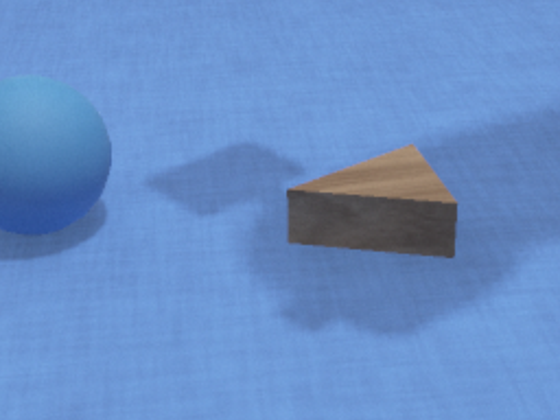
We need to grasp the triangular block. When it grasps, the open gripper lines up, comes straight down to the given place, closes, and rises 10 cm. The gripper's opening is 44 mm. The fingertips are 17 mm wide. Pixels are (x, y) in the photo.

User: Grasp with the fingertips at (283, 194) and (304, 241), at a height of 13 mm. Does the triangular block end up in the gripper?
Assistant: Yes
